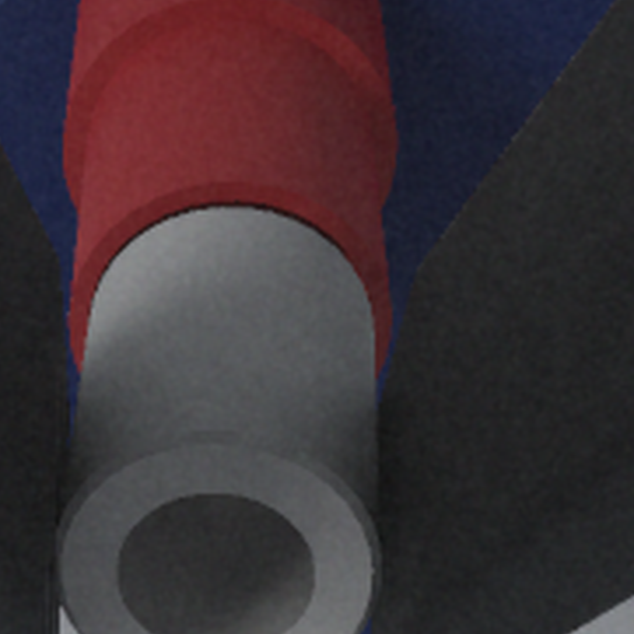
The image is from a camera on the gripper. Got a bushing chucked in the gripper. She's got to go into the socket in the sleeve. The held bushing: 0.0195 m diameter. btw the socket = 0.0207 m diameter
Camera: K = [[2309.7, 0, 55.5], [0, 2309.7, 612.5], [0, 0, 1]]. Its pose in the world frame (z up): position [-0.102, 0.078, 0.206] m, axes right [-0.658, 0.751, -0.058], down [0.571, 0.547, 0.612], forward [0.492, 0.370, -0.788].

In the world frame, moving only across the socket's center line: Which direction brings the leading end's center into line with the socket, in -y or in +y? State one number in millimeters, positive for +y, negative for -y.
3.3

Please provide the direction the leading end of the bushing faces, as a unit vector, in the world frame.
[-0.01, 0.04, -1.00]

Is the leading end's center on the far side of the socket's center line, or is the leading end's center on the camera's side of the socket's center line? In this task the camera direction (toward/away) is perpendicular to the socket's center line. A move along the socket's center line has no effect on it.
camera's side

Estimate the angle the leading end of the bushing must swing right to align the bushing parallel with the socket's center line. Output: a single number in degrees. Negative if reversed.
-2

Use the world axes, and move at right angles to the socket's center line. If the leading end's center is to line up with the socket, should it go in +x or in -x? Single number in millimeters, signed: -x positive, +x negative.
-3.5

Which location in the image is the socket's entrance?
(229, 327)

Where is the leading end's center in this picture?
(230, 335)

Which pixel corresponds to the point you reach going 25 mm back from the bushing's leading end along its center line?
(217, 544)

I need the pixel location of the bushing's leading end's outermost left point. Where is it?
(89, 335)

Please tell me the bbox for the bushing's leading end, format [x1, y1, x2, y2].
[90, 208, 373, 454]

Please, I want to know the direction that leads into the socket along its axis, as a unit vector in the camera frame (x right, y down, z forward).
[0.06, -0.61, 0.79]

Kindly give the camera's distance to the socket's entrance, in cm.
17.1 cm

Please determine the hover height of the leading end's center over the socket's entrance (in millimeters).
9.1 mm

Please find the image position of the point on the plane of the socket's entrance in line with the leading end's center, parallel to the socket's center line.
(230, 270)
